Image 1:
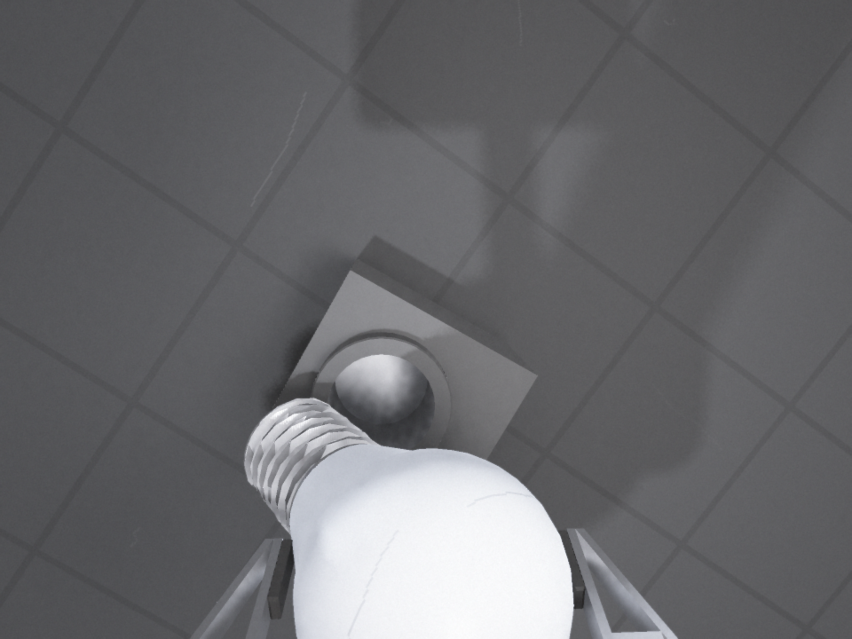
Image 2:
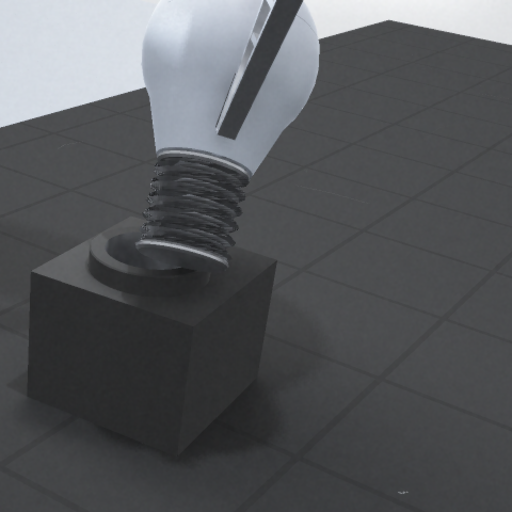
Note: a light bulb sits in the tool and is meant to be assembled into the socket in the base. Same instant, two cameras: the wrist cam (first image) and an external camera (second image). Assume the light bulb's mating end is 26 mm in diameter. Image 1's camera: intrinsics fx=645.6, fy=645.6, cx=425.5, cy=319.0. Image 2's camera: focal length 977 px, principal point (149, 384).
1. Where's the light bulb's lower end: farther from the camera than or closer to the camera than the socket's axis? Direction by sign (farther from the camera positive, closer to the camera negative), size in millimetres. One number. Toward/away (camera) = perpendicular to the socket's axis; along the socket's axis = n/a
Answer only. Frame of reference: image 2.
-20
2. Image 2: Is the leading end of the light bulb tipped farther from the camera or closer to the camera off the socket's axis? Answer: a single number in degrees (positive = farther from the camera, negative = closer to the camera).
-33
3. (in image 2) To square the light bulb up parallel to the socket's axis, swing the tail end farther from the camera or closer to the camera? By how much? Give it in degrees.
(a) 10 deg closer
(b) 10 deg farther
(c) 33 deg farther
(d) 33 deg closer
d
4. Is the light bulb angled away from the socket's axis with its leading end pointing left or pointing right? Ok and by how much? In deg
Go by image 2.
7 deg left
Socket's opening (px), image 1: (381, 407)
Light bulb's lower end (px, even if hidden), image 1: (293, 446)
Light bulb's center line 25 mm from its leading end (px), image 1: (346, 499)
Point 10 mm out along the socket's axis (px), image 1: (381, 419)
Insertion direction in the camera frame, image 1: [-0.07, -0.16, 0.98]
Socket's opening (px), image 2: (151, 249)
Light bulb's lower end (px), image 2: (181, 260)
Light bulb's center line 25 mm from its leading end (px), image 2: (203, 168)
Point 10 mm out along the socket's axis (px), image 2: (154, 216)
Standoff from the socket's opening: 7 mm
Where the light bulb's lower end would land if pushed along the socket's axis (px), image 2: (178, 283)
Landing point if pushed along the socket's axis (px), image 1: (297, 436)
